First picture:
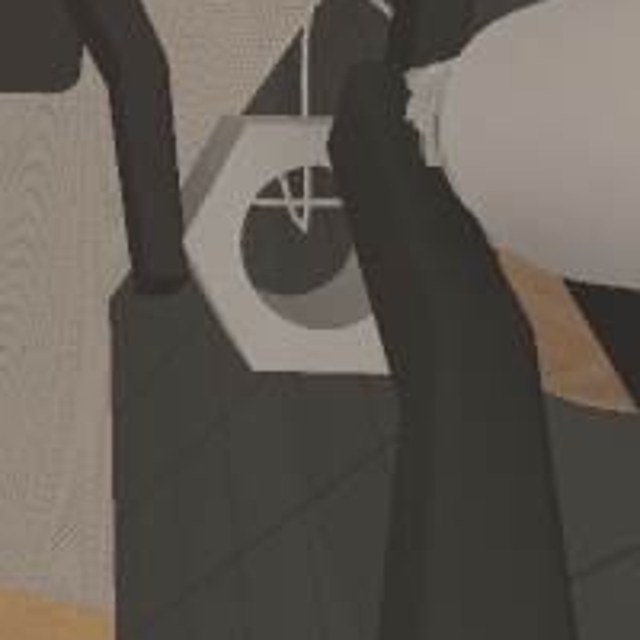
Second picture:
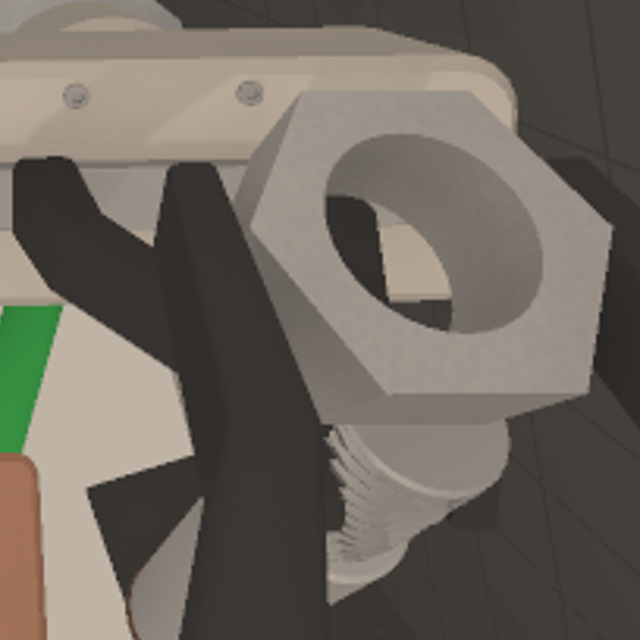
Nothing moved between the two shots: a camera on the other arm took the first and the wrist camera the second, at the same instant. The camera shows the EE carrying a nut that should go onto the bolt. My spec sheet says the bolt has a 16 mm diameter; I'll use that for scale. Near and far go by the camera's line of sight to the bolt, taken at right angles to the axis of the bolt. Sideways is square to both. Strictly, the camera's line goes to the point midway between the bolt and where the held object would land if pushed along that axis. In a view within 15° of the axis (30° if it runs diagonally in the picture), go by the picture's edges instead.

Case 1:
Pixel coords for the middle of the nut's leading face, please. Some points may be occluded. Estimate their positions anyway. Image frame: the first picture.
[320, 246]

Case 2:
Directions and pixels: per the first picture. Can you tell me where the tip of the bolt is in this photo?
[406, 157]

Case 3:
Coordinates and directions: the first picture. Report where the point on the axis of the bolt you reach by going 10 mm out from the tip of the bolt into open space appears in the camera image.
[367, 162]

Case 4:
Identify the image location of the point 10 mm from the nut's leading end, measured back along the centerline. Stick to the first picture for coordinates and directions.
[293, 228]

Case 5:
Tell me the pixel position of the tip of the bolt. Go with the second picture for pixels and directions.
[422, 408]

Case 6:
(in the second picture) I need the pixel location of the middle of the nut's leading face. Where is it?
[358, 279]

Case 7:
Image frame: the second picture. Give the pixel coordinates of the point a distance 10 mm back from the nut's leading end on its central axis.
[409, 242]

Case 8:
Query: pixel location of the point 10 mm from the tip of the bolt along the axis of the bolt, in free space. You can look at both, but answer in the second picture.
[469, 367]

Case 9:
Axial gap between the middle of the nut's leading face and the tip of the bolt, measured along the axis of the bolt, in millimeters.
9.0 mm

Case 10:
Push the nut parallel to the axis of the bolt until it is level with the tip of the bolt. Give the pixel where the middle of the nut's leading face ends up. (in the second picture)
[326, 320]

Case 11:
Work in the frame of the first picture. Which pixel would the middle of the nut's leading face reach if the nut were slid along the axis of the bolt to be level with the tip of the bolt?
[352, 251]

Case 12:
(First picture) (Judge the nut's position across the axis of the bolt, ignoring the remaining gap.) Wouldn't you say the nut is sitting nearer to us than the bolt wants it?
Yes

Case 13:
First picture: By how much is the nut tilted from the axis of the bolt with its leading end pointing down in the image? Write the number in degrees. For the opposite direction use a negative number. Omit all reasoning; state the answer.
+9

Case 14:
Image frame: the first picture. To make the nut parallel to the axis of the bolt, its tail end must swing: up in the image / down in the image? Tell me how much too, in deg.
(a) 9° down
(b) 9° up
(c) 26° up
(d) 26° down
a

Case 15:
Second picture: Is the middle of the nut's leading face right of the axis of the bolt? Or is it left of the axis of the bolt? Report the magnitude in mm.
left, 10.9 mm

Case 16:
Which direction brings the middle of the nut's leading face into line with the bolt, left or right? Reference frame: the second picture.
right
